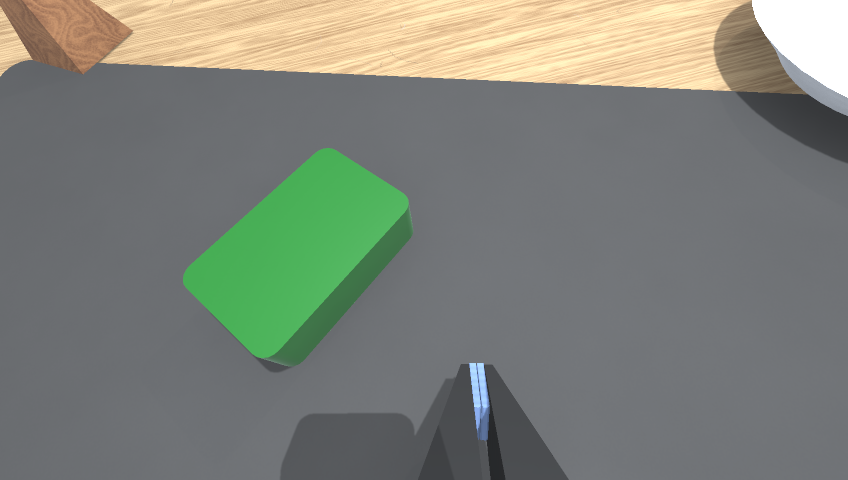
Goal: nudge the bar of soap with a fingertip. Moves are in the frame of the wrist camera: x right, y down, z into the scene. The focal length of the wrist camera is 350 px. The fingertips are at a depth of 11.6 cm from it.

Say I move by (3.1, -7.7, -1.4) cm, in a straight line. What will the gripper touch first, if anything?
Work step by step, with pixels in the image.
Path of the gripper's tip: (475, 378) to (590, 131)
Height above the table: 1.8 cm to 6.3 cm
Nothing is in the way.
Answer: Nothing

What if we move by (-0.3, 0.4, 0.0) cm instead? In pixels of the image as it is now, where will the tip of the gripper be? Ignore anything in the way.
(466, 390)
